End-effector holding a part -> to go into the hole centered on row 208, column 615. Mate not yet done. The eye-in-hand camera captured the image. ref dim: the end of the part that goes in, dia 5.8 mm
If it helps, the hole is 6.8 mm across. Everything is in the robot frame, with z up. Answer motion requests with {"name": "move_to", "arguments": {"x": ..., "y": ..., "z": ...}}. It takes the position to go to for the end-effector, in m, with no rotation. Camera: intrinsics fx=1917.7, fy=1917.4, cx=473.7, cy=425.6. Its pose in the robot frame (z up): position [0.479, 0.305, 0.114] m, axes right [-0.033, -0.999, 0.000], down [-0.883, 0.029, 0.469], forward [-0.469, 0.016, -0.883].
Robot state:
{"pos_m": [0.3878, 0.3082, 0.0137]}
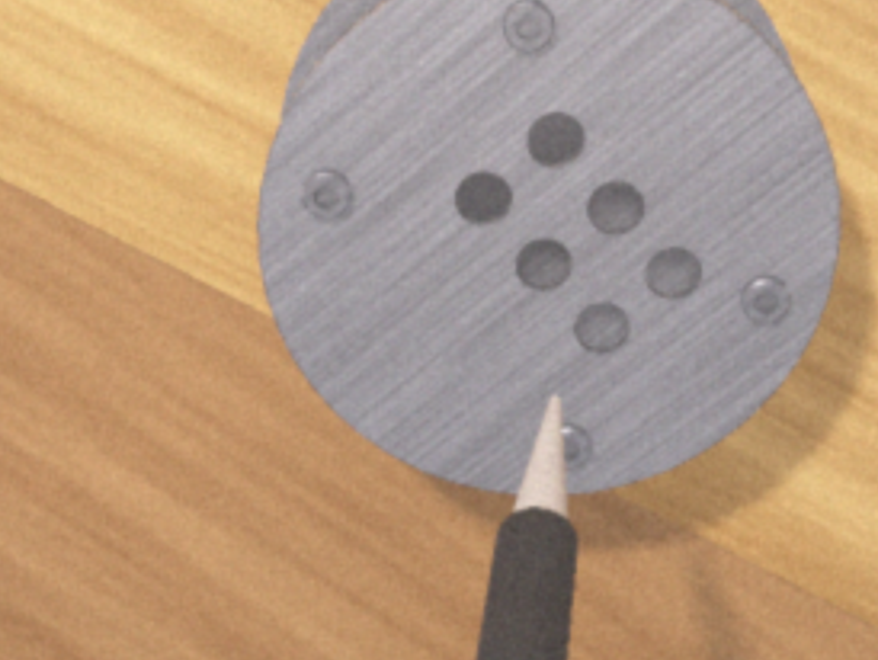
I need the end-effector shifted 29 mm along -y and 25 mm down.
{"name": "move_to", "arguments": {"x": 0.3878, "y": 0.2792, "z": -0.0113}}
